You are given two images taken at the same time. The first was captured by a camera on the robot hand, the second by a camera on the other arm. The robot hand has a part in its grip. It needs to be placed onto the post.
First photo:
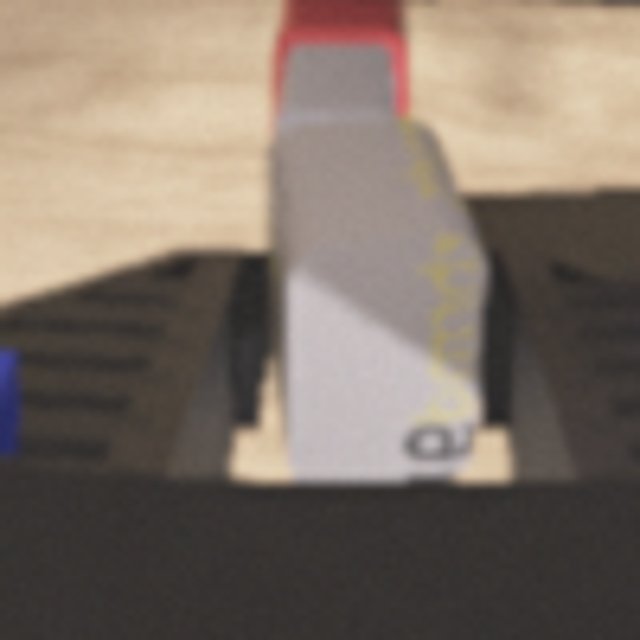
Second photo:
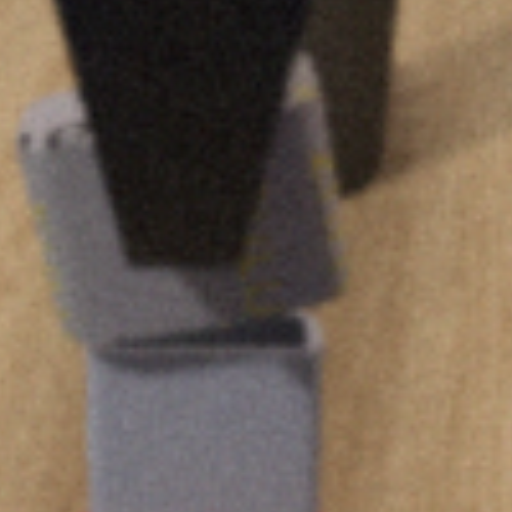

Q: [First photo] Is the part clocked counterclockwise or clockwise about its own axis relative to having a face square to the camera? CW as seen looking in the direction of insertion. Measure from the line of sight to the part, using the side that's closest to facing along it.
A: clockwise

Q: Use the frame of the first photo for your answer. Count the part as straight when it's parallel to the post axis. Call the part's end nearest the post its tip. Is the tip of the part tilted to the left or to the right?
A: The tip is tilted to the left.

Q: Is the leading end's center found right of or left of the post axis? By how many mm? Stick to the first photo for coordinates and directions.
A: right, 1.3 mm

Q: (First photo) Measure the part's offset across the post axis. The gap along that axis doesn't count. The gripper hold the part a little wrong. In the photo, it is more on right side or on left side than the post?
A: Right side

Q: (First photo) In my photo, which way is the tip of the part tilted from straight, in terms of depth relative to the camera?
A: Toward the camera

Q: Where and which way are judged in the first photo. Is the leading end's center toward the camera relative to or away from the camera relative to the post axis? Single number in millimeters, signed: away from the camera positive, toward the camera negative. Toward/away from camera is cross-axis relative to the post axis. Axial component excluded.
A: -0.1
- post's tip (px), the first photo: (335, 223)
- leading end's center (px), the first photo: (351, 242)
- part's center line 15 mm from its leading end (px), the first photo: (382, 362)
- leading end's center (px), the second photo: (205, 290)
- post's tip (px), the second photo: (204, 331)
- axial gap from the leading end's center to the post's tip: 3.9 mm
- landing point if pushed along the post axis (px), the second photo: (205, 337)
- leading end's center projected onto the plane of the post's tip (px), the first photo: (352, 222)

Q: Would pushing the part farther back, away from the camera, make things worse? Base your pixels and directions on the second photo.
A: No
